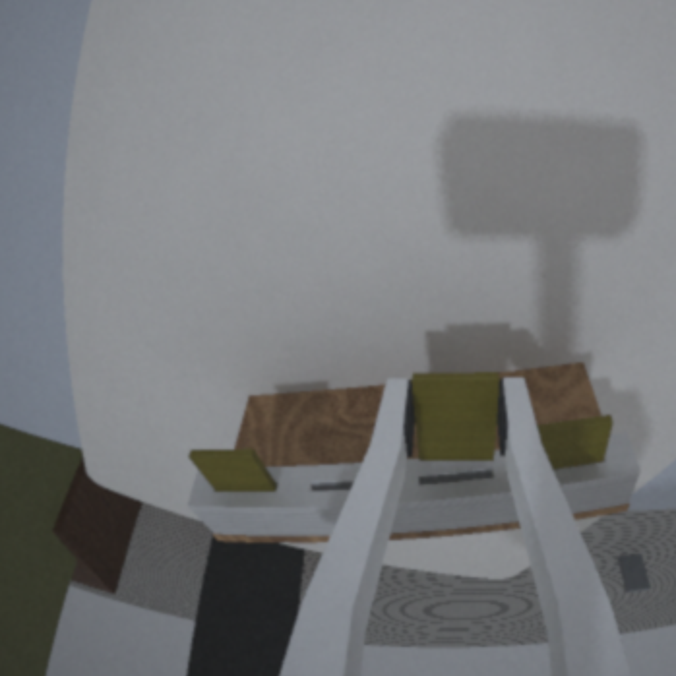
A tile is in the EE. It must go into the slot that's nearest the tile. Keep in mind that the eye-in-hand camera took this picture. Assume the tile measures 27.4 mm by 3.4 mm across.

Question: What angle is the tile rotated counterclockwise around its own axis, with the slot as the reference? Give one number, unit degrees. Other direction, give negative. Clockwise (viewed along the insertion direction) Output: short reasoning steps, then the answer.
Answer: Across its leading end, its midline runs from (419, 457) to (493, 457)
Matched to the slot, that would run from (419, 459) to (493, 455)
So it's rolled about 3° clockwise
Final answer: -3
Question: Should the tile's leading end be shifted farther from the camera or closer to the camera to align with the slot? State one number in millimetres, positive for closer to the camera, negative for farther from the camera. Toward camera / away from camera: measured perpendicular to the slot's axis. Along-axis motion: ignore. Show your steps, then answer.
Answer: Leading end at (456, 457), slot at (455, 476)
Gap along the axis ≈ 4.7 mm
Pushed straight in, it lands at (457, 464)
Its miss has a component of 11.7 px farther from the camera
Scale that way ≈ 2.22 px/mm
Offset = 11.7 / 2.22 = 5.3 mm
Final answer: 5.3
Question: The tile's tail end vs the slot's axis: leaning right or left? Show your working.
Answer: Leading end at (456, 457)
30 mm back along its center line: (455, 399)
If it were straight, that would be at (448, 406)
The difference has a component of 8.6 px right
At about 3.07 px/mm, that's 8.6 / 3.07 = 2.8 mm
Its tail end leans asin(2.8 / 30) = 5° that way, so its leading end points left
Final answer: right
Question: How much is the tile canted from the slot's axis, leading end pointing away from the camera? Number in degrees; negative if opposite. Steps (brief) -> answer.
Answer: Leading end at (456, 457)
30 mm back along its center line: (455, 399)
If it were straight, that would be at (448, 406)
The difference has a component of 6.4 px farther from the camera
At about 2.32 px/mm, that's 6.4 / 2.32 = 2.8 mm
Its tail end leans asin(2.8 / 30) = 5° that way, so its leading end points closer to the camera
Final answer: -5
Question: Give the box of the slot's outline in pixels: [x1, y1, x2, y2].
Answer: [418, 468, 493, 484]
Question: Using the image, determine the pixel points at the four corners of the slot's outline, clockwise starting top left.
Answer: (418, 476), (492, 468), (493, 477), (418, 484)
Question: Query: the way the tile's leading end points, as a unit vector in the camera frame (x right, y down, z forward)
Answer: [0.01, 0.84, 0.54]
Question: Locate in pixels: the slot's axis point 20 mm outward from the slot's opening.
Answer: (450, 446)
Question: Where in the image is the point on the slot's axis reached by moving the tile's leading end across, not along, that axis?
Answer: (454, 470)
